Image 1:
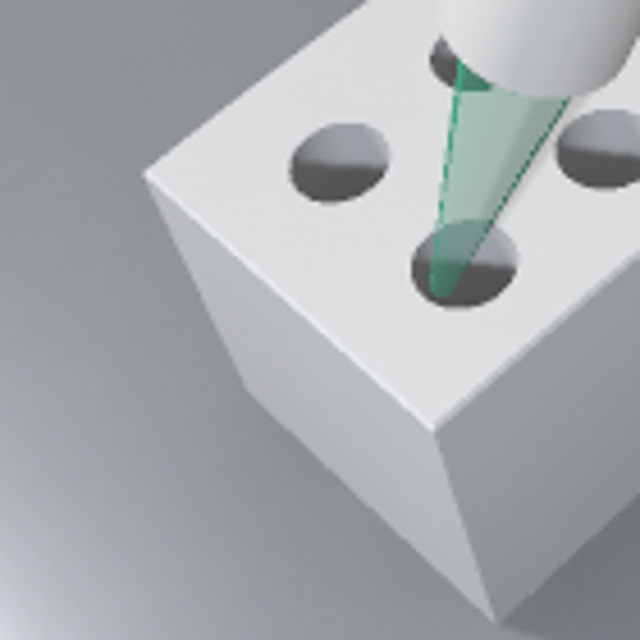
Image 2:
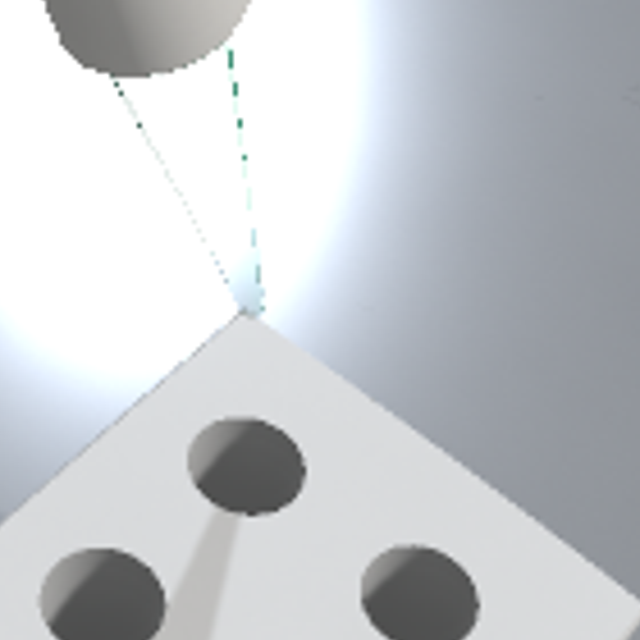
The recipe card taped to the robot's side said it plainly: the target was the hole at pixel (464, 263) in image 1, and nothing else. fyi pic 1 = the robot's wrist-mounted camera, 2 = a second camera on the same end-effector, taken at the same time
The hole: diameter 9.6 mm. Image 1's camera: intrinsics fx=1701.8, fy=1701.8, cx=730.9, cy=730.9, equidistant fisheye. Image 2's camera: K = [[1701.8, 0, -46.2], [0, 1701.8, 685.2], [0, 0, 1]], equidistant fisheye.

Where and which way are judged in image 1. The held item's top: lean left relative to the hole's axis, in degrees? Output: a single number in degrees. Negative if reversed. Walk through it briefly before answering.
Tip at (440, 287)
30 mm back along its center line: (526, 48)
If it were straight, that would be at (376, 40)
The difference has a component of 144.7 px right
At about 15.11 px/mm, that's 144.7 / 15.11 = 9.6 mm
Its top leans asin(9.6 / 30) = 19° that way, so its tip points left
=> -19

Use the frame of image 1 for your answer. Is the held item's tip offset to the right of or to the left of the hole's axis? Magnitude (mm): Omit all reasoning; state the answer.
2.4 mm left

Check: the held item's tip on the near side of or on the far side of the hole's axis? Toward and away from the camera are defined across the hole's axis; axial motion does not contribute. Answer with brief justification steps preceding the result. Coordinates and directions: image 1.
Image 1: tip at (440, 287), hole at (464, 263)
Image 2: tip at (252, 309), hole at (246, 465)
Let g be the gap along the axis, d the offset away from image 1's camera, and s the offset to the right in image 1
s ≈ -2.4 mm
In image 1 it looks -1.4 mm out along the axis: 0.59 g + 0.81 d + 0.01 s = -1.4
In image 2 it looks 12.1 mm out along the axis: 0.59 g - 0.68 d - 0.44 s = 12.1
Solving: g = 9.1 mm, d = -8.3 mm
=> Near side
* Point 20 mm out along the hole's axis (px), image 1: (430, 120)
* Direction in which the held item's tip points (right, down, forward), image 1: [-0.33, 0.32, 0.89]
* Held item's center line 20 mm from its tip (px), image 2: (196, 137)
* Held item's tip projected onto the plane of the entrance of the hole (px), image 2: (237, 379)
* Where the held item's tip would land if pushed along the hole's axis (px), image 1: (456, 346)
